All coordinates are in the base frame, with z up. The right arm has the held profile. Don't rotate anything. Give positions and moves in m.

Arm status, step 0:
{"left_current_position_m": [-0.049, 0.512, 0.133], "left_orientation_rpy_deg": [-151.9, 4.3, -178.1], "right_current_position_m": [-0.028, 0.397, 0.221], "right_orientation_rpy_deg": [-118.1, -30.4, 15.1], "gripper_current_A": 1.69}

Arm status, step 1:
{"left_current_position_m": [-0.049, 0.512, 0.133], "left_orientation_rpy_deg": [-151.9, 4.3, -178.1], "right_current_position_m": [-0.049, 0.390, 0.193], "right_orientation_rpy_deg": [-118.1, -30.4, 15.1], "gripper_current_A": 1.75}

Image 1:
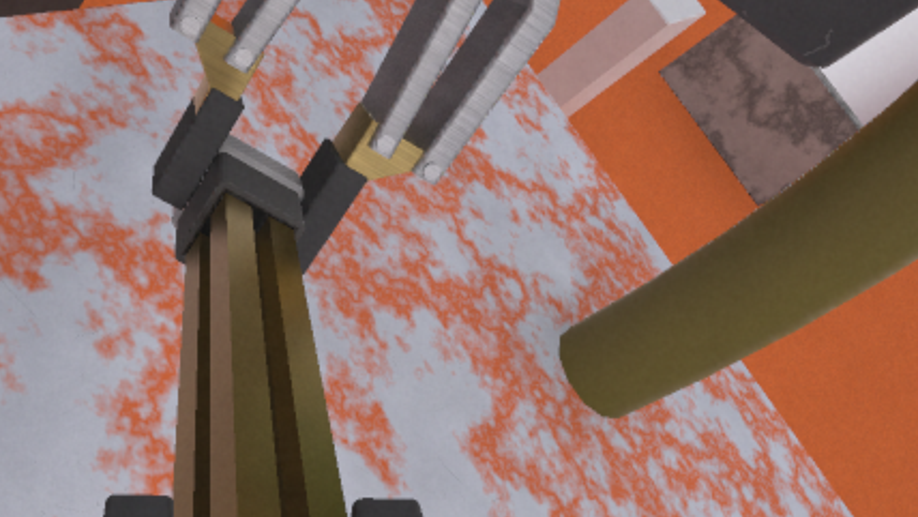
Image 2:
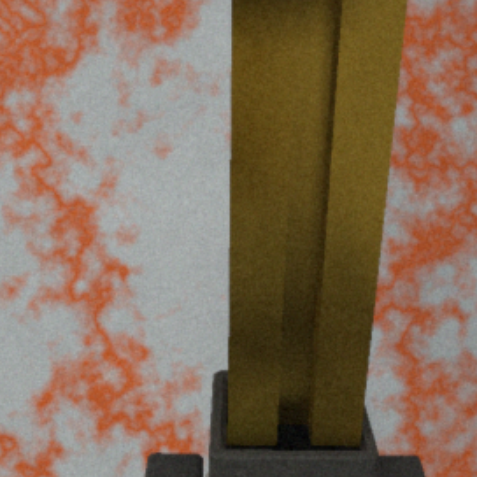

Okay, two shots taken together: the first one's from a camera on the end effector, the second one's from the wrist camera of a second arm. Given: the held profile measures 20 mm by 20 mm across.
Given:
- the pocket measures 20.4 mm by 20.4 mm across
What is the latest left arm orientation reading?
[-151.9, 4.3, -178.1]
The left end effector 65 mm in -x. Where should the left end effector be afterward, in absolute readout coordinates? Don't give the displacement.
[-0.114, 0.512, 0.133]
